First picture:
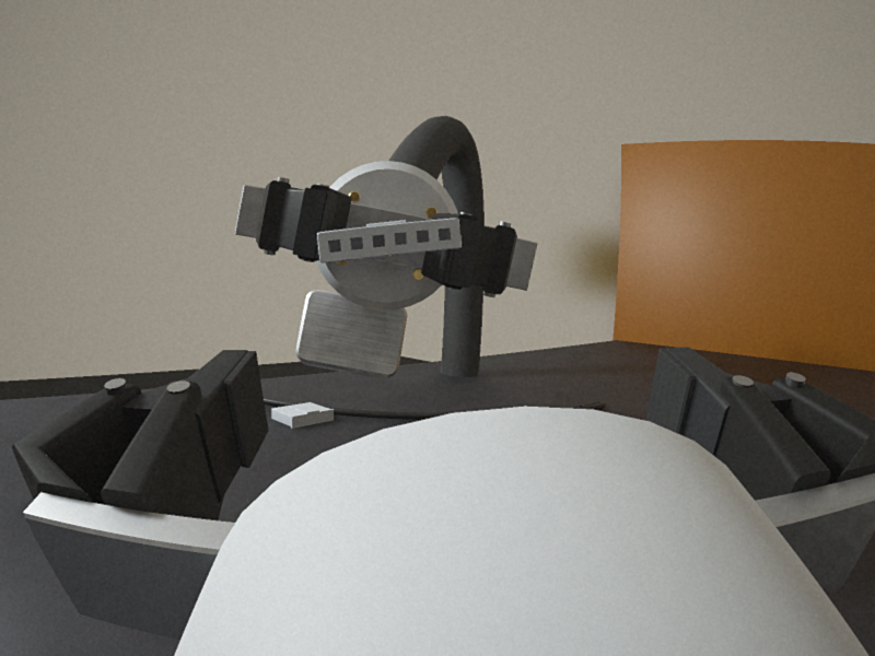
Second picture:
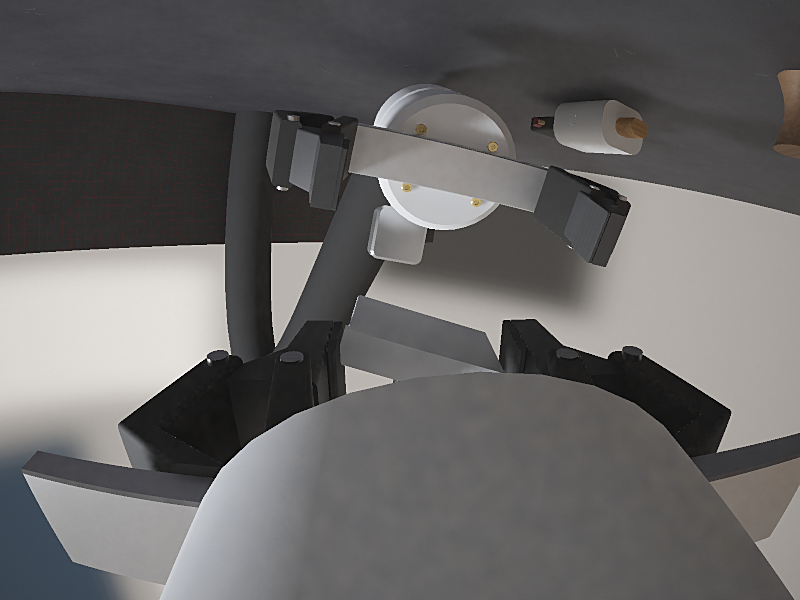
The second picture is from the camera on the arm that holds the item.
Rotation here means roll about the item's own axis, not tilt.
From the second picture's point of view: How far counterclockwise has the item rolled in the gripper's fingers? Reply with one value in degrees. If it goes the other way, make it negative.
-17
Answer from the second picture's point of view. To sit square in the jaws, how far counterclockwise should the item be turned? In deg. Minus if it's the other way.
17
